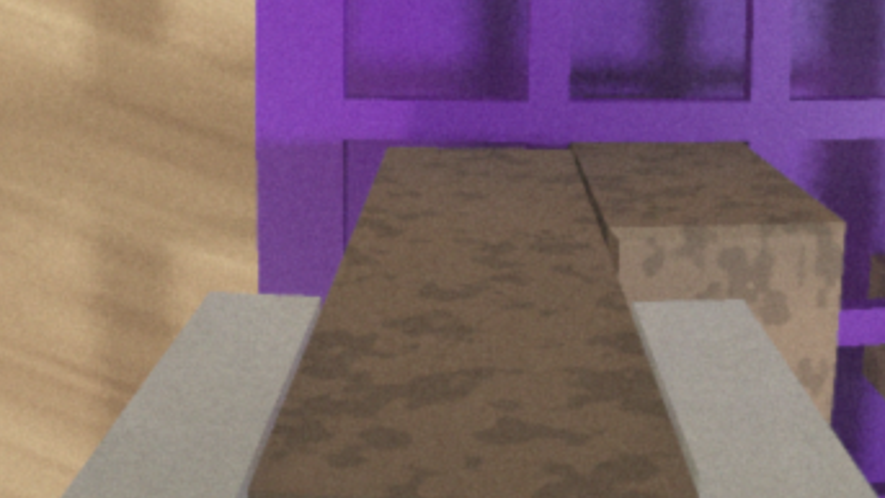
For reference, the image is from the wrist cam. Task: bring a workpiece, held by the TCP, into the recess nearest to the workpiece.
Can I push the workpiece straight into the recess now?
No. Move the workpiece 5.1 mm left. Then guide it straight in.
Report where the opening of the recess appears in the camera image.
(434, 230)
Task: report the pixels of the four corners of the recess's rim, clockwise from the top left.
(342, 138), (528, 141), (524, 318), (343, 314)
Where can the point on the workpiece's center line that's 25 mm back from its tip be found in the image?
(476, 300)
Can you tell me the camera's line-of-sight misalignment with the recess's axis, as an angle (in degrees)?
14
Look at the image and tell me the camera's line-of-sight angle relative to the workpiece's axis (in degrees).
15
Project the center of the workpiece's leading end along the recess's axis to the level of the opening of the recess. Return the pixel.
(477, 228)
